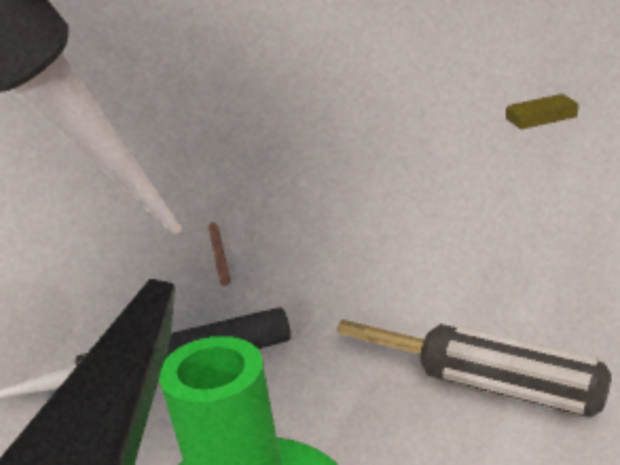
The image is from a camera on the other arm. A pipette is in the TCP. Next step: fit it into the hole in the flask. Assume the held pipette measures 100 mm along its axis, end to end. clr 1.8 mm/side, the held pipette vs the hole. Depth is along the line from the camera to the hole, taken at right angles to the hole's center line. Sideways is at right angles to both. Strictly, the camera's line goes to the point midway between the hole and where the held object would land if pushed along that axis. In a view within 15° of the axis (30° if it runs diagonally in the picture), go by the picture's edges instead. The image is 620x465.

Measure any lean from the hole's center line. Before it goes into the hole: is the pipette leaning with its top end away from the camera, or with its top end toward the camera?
toward

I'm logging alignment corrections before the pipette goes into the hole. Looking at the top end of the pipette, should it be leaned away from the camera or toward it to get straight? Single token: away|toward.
away

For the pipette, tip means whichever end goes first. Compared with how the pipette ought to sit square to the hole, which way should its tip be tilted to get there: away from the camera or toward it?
Toward it

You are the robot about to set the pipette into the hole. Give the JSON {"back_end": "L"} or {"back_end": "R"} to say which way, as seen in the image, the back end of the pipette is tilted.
{"back_end": "L"}

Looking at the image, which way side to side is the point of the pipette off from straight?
Right

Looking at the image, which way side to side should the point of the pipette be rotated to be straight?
Left

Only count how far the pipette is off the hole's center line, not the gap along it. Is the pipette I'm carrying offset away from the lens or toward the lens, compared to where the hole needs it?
It's offset toward the lens.

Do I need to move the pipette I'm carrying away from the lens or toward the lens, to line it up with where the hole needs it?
I need to move it away from the lens.
